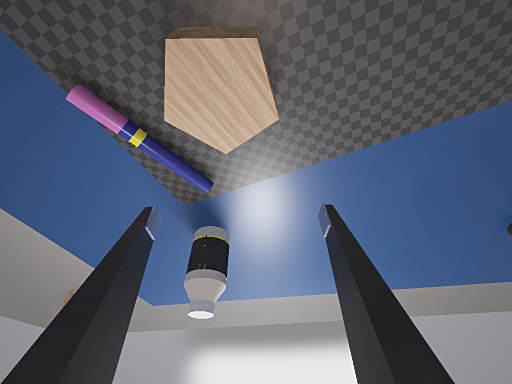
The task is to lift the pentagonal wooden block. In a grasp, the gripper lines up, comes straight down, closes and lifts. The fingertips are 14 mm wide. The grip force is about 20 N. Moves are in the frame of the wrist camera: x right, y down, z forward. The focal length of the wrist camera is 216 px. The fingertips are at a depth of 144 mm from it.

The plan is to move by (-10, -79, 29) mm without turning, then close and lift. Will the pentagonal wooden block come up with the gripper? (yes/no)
yes

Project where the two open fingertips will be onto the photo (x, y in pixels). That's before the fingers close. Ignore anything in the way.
(162, 109) and (296, 107)

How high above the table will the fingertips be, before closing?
17 mm
